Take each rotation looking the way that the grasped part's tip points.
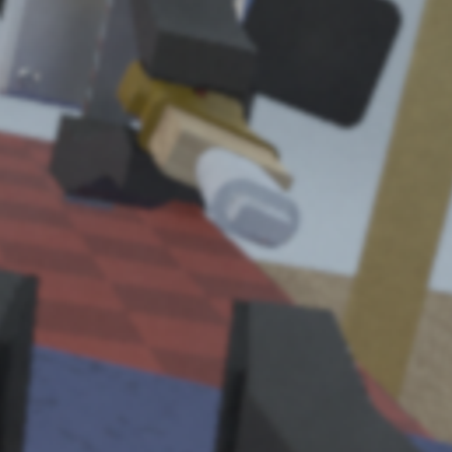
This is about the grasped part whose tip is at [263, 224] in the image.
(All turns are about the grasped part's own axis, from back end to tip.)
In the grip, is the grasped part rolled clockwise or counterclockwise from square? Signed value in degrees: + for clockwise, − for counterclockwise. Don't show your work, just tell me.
-12.2
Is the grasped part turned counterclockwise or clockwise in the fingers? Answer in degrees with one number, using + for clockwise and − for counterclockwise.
-12.2
